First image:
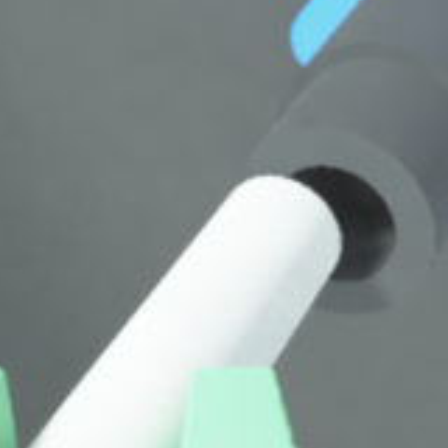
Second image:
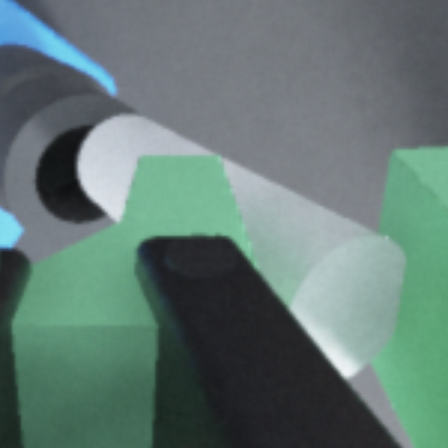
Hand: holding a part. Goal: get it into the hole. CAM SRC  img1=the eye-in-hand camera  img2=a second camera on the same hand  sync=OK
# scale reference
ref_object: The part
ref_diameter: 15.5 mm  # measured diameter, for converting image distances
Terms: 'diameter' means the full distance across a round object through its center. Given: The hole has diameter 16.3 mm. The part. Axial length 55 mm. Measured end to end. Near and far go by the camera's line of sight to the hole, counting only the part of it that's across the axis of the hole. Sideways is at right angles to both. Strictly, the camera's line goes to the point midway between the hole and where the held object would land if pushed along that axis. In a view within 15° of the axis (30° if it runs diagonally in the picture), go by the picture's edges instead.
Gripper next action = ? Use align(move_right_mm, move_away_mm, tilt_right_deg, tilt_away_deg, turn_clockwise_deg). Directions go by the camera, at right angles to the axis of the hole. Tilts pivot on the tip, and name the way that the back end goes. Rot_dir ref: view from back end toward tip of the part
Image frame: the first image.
align(4.6, -4.6, 0, 0, 0)
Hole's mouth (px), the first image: [332, 225]
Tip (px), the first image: [282, 233]
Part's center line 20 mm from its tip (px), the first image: [217, 324]
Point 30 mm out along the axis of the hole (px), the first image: [236, 370]
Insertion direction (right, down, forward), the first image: [0.36, -0.64, 0.68]
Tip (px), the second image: [124, 162]
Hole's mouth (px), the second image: [84, 175]
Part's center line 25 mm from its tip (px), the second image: [198, 213]
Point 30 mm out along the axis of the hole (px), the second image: [167, 245]
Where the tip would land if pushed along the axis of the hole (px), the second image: [121, 160]
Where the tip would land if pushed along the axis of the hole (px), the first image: [285, 228]
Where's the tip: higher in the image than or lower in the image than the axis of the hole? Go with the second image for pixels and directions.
Higher
